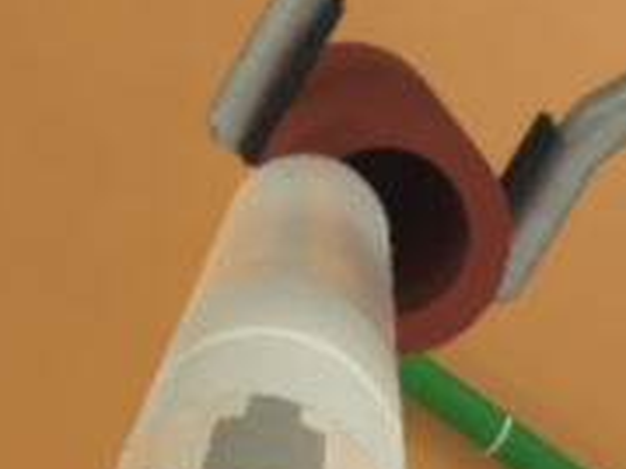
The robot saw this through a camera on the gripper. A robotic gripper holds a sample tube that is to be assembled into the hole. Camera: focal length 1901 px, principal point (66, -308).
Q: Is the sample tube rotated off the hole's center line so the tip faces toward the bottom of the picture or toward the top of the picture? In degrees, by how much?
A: Down, 2 degrees

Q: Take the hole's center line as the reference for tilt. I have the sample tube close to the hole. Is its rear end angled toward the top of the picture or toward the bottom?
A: Top

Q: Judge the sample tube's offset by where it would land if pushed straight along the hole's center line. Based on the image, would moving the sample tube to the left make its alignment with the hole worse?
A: Yes

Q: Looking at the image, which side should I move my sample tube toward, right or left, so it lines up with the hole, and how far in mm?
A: Right, 7.3 mm

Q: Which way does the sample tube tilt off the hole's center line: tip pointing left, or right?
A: Right

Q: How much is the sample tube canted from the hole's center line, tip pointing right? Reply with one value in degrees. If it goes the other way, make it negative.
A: 4
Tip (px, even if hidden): (306, 235)
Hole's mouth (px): (385, 231)
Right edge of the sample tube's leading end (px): (380, 237)
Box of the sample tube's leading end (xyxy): [234, 161, 379, 309]
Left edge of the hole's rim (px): (301, 229)
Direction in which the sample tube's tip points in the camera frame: [0.15, 0.10, 0.98]

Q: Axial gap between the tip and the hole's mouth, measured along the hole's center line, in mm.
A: Can't tell exactly from nearly end-on: roughly 0 to 14 mm. A side view would help.
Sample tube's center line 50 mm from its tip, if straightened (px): (339, 402)
